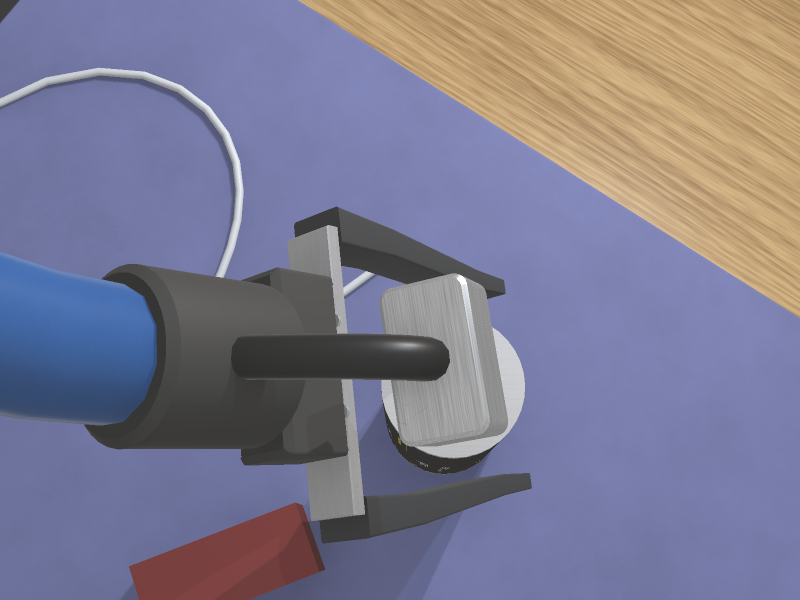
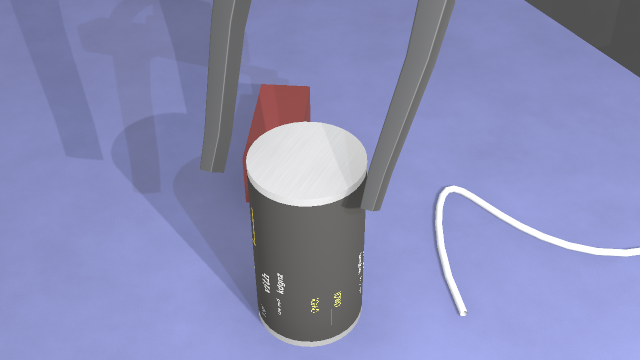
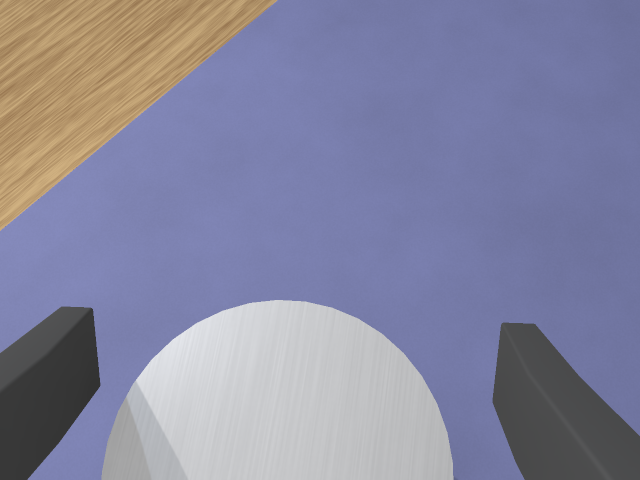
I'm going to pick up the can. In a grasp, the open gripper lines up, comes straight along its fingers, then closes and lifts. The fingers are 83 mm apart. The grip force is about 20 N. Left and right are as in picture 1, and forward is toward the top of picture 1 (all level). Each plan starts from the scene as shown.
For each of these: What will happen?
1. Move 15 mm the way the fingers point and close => It's held firmly, and lifts cleanly.
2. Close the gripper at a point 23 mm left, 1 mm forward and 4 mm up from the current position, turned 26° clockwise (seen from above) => It's held firmly, and lifts cleanly.
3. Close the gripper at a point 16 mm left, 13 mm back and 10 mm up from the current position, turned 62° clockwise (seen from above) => It slips out of the fingers as they lift.
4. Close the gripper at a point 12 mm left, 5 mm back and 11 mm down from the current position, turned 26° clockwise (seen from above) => It's held firmly, and lifts cleanly.
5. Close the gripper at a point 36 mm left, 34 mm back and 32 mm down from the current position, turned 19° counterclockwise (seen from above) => A finger hits the can on the way in.
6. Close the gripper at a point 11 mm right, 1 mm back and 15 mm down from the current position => It's held firmly, and lifts cleanly.
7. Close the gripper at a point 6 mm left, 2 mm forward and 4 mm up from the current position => It's held firmly, and lifts cleanly.
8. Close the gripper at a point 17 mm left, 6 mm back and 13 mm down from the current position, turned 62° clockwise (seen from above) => It's held firmly, and lifts cleanly.
